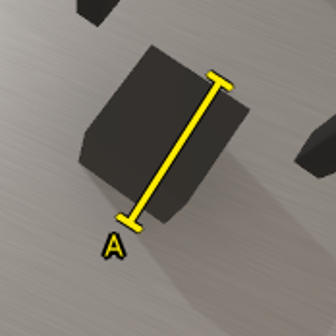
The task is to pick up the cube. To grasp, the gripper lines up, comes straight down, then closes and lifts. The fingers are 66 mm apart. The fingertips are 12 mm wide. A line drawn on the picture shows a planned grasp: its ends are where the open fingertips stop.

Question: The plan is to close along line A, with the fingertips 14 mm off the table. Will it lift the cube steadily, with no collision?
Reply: Yes
